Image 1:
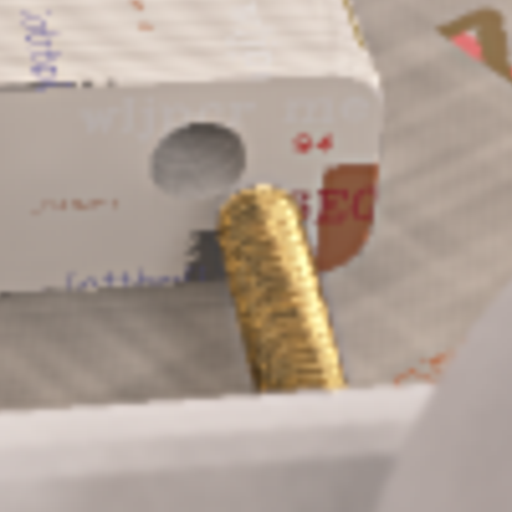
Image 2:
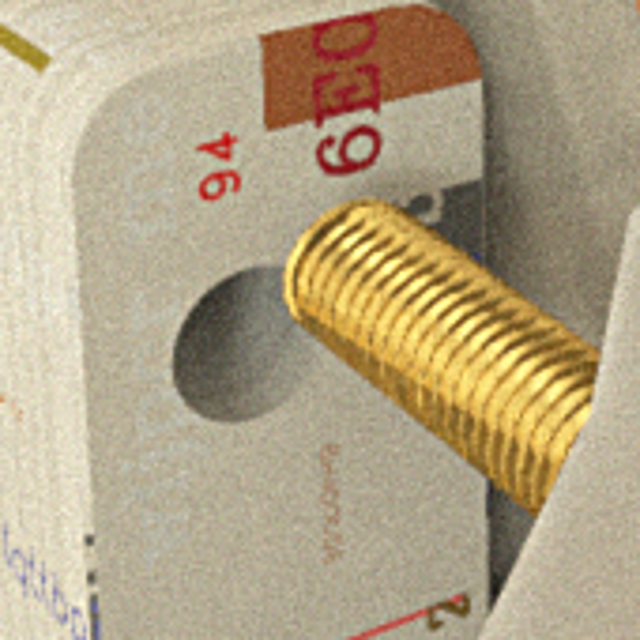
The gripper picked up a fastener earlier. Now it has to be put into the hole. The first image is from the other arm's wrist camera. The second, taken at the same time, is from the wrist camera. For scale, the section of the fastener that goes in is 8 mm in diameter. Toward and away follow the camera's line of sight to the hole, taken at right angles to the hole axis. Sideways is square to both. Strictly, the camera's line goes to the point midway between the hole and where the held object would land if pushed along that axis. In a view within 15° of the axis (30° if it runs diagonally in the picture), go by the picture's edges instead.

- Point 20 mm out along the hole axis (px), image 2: (448, 494)
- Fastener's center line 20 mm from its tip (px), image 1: (293, 359)
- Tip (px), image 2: (350, 265)
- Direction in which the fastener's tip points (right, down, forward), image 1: [-0.20, -0.59, 0.79]
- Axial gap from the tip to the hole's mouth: 4 mm
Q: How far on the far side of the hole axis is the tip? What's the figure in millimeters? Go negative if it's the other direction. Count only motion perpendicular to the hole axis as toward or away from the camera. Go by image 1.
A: 5
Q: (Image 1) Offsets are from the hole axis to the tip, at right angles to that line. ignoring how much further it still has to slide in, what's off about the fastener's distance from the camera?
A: it's too far
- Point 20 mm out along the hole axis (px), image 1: (237, 301)
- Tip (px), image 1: (258, 218)
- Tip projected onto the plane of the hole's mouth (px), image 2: (312, 239)
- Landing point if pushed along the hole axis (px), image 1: (250, 191)
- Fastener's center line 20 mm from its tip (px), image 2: (555, 423)
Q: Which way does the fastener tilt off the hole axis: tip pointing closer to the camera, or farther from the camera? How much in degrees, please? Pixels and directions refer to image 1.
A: Farther, 1°
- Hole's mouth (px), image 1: (198, 161)
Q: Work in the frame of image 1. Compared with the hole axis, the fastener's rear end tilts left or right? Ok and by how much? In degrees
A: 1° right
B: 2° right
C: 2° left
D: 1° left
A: C
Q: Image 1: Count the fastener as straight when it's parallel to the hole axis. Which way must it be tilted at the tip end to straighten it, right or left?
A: left
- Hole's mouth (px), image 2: (252, 344)
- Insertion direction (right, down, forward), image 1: [-0.23, -0.59, 0.77]
